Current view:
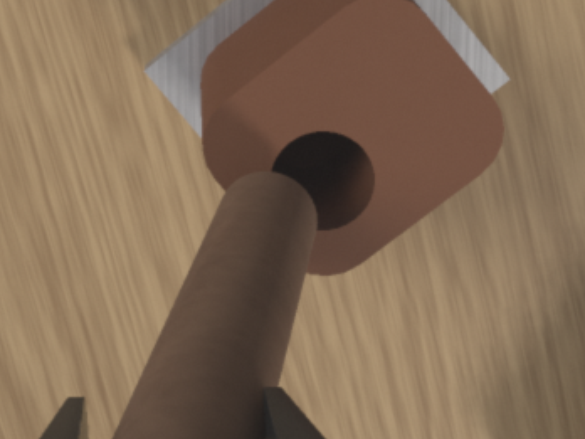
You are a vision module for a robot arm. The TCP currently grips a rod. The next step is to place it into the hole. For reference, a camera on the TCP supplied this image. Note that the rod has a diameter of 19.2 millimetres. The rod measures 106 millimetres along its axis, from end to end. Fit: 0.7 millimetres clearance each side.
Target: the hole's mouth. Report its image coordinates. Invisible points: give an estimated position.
[322, 181]

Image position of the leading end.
[267, 218]

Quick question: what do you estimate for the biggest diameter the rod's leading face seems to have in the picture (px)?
100

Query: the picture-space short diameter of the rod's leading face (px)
91

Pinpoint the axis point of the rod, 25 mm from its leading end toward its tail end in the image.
[249, 270]

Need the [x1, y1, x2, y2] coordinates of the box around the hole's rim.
[269, 131, 374, 230]

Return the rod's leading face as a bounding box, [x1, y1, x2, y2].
[218, 171, 317, 264]

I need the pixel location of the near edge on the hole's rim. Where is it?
[311, 132]

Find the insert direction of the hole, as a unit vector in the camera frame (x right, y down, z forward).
[0.03, -0.21, 0.98]

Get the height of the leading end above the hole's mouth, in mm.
5.7

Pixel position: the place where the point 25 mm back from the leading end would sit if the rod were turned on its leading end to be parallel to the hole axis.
[275, 269]

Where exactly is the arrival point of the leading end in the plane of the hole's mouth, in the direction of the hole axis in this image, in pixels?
[265, 208]

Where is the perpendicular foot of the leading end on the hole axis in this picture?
[325, 191]

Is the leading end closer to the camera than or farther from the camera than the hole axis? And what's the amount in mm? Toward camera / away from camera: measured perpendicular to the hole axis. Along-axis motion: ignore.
3.0 mm farther

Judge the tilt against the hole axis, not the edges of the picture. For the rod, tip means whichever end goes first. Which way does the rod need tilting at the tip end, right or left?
Left

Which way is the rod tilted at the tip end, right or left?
Right
